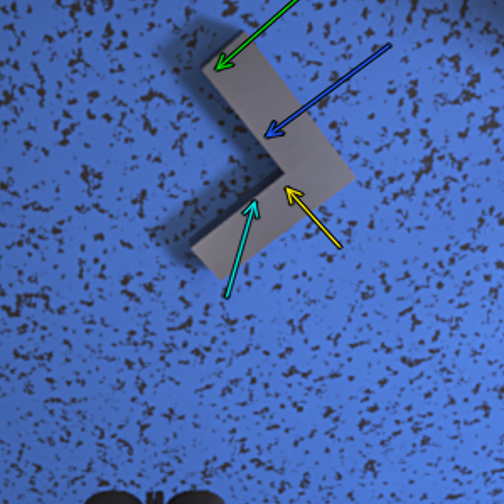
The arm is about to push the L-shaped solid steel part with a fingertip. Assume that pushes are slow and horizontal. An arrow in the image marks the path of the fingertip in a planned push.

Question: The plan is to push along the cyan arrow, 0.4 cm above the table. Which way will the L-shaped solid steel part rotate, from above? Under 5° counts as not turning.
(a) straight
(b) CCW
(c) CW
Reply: c
